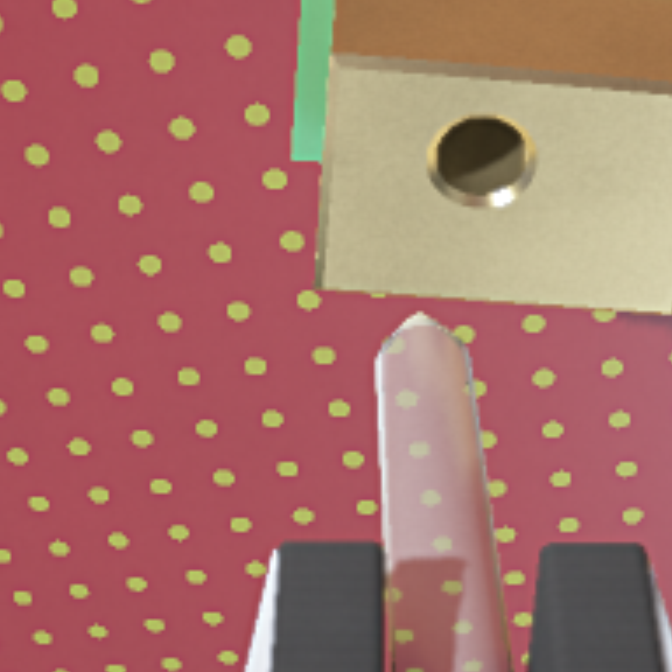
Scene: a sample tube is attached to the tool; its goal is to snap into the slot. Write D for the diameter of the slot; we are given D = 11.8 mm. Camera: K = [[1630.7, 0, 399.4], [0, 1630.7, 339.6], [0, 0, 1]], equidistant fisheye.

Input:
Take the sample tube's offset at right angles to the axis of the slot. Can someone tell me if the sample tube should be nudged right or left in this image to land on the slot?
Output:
It should be nudged right.

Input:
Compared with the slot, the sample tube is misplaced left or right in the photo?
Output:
Left

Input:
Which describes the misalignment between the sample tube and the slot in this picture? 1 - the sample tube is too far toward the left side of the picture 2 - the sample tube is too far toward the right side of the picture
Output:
1

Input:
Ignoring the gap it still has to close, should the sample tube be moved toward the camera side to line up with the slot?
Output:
No

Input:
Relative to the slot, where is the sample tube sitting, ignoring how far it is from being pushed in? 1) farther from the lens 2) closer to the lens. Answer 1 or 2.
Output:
2

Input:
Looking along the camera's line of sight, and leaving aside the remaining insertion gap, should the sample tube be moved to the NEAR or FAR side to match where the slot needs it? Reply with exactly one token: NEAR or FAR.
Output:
FAR

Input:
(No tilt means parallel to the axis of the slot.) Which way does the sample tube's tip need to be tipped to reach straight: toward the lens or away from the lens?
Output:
Toward the lens, by 7°.

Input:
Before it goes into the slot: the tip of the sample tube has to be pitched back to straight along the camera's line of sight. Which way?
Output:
Toward the lens

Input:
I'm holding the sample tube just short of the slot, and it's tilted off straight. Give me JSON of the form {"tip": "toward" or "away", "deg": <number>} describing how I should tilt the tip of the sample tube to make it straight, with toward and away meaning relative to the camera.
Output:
{"tip": "toward", "deg": 7}

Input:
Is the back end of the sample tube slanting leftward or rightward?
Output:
It slants rightward.
